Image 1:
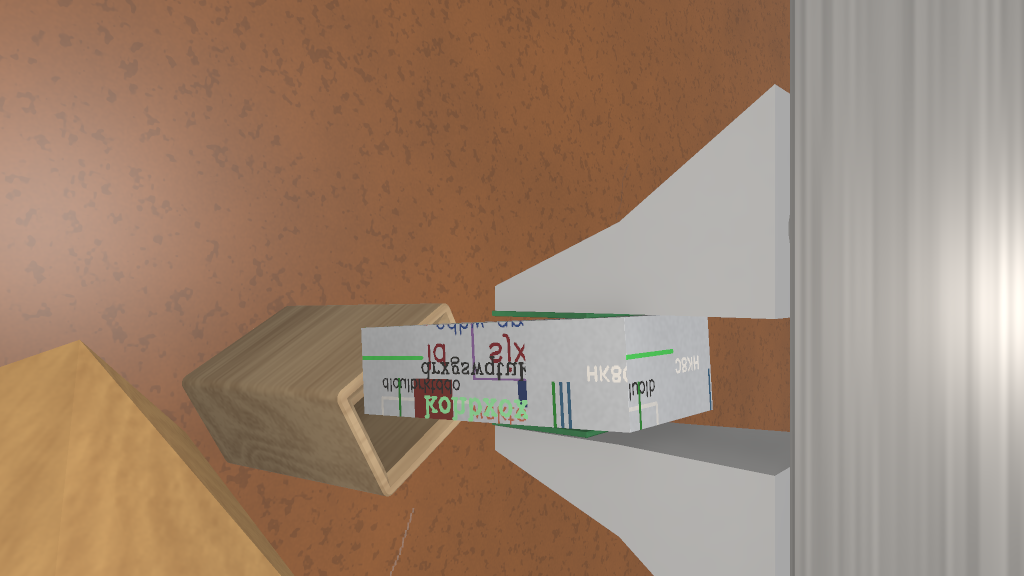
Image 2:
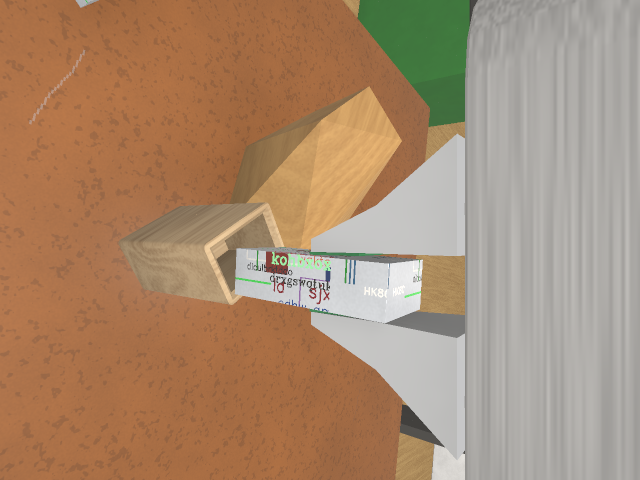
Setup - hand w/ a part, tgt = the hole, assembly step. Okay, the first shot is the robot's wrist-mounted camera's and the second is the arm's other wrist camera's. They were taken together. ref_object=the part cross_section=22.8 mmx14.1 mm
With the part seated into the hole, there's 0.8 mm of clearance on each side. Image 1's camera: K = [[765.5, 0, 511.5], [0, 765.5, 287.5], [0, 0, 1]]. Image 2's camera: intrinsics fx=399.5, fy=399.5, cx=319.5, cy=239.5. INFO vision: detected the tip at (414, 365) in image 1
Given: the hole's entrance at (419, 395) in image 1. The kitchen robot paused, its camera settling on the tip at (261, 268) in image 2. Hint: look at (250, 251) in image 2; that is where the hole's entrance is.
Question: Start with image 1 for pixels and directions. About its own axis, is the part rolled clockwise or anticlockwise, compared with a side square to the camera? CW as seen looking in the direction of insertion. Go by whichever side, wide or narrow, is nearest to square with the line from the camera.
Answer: anticlockwise

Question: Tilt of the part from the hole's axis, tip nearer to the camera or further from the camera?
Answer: further

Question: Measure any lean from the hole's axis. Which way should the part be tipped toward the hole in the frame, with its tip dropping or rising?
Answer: rising

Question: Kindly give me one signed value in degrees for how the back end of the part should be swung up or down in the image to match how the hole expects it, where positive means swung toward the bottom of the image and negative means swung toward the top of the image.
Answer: +2°

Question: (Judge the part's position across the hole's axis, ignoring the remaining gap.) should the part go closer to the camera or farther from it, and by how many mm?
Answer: farther from the camera, 3.8 mm

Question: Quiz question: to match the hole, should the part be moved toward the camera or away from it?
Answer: Away from it

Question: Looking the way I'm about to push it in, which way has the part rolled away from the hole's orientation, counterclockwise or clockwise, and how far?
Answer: Clockwise, 30°.

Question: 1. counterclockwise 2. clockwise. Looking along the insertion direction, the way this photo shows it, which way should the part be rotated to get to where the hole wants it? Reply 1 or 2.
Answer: 1
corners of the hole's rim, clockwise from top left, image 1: (356, 400), (444, 323), (472, 391), (392, 474)
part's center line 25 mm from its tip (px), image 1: (524, 366)
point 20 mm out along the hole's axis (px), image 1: (506, 403)
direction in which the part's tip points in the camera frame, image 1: [-0.77, 0.06, 0.64]
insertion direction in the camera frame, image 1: [-0.78, 0.02, 0.62]
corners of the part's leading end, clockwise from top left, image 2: (236, 248), (284, 247), (282, 286), (234, 294)
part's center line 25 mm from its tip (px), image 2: (324, 277)
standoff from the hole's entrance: 1.8 mm
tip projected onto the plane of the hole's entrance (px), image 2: (257, 268)
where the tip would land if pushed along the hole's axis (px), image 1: (406, 364)

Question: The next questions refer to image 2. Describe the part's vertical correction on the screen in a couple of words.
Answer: Move it up

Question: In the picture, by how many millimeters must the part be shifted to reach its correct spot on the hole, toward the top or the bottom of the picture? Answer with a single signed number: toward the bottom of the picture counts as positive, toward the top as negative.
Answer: -5.5 mm

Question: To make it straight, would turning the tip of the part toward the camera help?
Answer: No

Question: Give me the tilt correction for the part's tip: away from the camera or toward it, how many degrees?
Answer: Away from the camera, 2°
